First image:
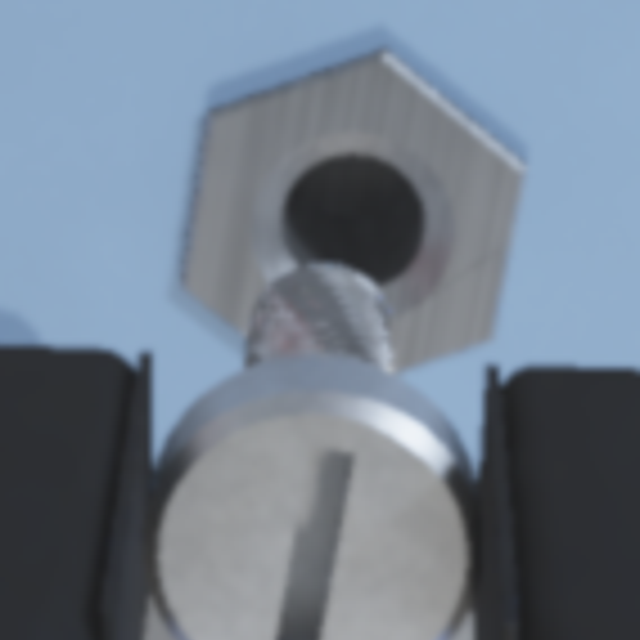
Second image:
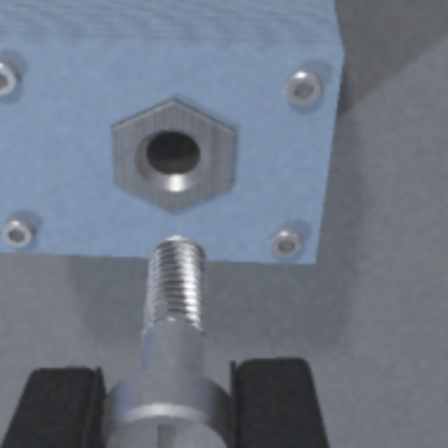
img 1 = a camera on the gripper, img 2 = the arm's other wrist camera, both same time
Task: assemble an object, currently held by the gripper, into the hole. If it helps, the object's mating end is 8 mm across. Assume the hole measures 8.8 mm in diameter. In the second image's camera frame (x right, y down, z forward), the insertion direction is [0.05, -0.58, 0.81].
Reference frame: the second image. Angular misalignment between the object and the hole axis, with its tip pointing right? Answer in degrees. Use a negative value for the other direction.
0
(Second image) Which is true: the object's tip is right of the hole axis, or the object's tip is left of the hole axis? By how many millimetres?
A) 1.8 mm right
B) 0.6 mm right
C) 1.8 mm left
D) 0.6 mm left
A
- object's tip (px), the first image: [321, 331]
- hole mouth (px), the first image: [353, 230]
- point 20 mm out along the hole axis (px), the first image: [352, 331]
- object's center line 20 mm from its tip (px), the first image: [316, 459]
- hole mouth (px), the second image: [172, 160]
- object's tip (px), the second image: [178, 256]
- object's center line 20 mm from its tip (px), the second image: [172, 367]
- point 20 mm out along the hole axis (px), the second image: [166, 245]
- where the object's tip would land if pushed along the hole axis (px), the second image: [183, 162]
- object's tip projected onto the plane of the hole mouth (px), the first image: [324, 221]
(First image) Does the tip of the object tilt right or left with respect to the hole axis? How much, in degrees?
0°
